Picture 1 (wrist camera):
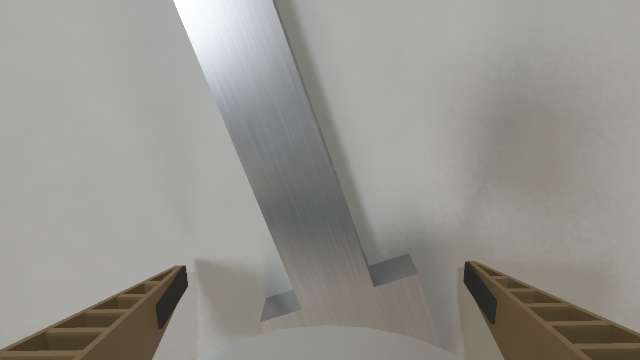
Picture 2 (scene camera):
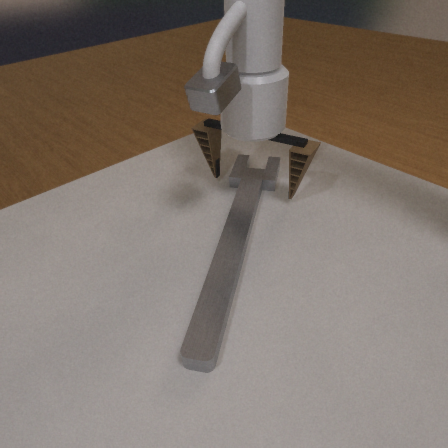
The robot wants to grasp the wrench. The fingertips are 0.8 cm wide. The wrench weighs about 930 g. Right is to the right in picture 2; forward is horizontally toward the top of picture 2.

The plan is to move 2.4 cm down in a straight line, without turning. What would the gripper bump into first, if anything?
The table
